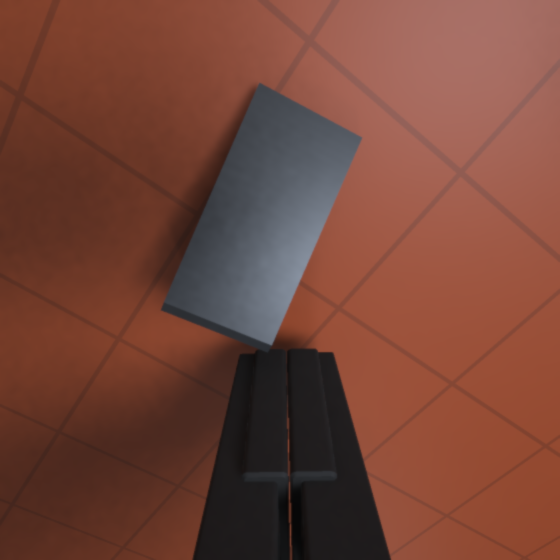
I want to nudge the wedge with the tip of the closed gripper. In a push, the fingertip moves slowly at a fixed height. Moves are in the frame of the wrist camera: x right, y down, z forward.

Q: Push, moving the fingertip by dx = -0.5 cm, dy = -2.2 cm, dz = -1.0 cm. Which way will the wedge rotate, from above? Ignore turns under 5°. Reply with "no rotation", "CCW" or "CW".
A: no rotation

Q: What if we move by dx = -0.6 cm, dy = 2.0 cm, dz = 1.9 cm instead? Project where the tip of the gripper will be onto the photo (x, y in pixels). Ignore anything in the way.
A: (266, 437)

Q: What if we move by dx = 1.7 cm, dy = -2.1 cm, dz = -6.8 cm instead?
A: (532, 383)
